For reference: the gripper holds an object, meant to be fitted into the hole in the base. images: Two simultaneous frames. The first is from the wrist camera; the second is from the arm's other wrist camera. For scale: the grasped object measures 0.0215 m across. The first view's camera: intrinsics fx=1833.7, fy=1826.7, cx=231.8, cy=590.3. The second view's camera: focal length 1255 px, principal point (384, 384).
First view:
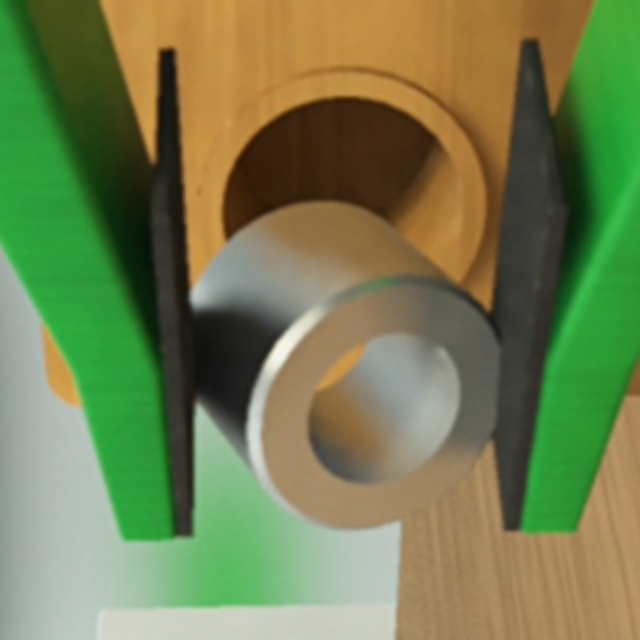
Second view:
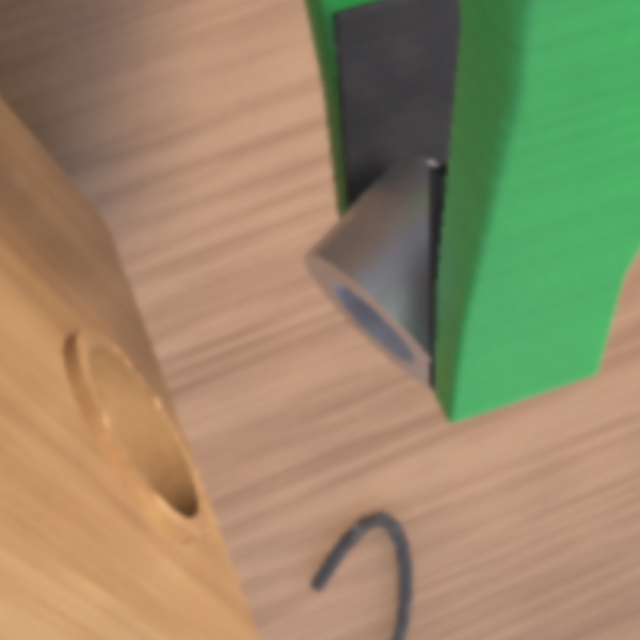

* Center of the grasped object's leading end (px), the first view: (303, 326)
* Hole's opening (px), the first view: (341, 214)
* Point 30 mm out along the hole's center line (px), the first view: (357, 351)
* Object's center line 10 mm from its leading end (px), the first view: (352, 377)
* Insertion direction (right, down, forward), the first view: [0.01, -0.55, 0.83]
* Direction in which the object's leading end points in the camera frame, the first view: [-0.35, -0.51, 0.78]
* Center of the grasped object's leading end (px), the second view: (373, 323)
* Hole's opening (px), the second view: (145, 430)
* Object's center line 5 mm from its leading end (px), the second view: (404, 291)
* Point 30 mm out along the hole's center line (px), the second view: (370, 302)
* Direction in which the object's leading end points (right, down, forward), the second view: [-0.68, 0.71, -0.15]
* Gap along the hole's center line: 29 mm
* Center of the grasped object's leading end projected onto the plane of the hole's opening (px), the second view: (146, 451)
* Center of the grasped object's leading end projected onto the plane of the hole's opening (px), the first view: (295, 194)

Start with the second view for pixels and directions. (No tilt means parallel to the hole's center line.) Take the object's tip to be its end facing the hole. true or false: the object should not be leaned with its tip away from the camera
false

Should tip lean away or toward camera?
away

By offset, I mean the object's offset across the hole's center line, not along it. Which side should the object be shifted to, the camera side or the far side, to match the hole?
The far side, 4 mm.

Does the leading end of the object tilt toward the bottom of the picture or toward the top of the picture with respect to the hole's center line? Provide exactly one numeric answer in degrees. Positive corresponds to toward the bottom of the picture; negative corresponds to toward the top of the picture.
16.1
